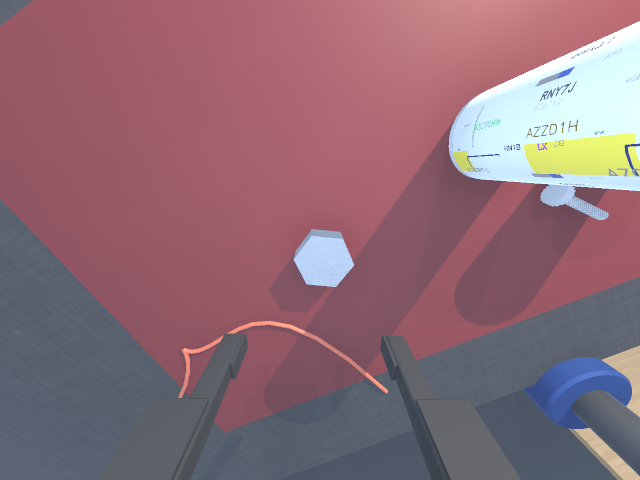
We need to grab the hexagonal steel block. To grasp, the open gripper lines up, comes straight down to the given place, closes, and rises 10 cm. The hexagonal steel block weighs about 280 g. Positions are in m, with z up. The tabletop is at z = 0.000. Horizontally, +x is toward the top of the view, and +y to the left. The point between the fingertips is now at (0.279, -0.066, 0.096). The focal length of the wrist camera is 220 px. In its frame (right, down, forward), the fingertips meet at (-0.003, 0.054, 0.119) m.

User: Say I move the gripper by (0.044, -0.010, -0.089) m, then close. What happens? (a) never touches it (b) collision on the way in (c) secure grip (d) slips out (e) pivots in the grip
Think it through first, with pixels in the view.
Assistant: Open fingertips: (284, 221) and (368, 223)
Their height above the table: 0.007 m
Way in: clear.
Between the pads: nothing. They close 0.003 m to the side of it.
Answer: a

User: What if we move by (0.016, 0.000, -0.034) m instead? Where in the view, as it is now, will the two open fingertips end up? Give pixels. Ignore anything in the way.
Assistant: (260, 282) and (369, 283)

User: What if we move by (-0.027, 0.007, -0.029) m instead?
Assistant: (253, 339) and (355, 340)

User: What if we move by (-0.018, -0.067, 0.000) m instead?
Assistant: (368, 365) and (494, 365)
